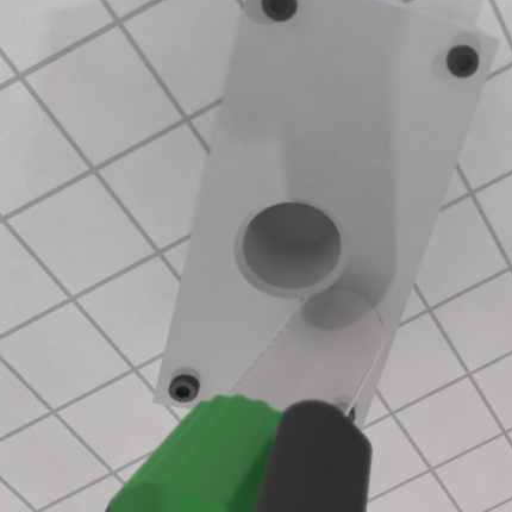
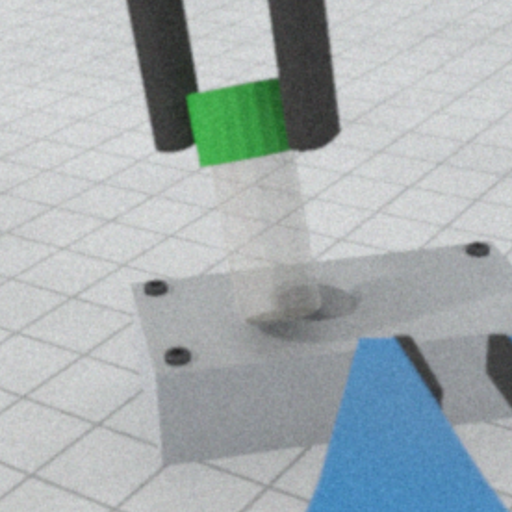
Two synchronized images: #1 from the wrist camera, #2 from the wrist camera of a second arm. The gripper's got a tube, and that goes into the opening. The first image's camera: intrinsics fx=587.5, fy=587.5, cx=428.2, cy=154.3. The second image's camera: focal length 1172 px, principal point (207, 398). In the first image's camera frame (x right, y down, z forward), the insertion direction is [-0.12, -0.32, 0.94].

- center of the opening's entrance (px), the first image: (291, 250)
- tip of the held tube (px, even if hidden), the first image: (342, 325)
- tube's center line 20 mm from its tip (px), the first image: (296, 393)
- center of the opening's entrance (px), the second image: (315, 297)
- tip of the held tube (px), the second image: (280, 315)
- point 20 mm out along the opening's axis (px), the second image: (316, 217)
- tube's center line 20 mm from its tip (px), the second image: (264, 224)
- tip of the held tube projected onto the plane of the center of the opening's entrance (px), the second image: (280, 331)
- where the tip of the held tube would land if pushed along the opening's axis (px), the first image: (342, 314)

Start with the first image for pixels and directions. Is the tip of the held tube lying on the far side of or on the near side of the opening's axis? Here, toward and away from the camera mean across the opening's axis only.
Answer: far side

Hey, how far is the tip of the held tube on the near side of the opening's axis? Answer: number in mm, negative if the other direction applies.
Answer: -13.4
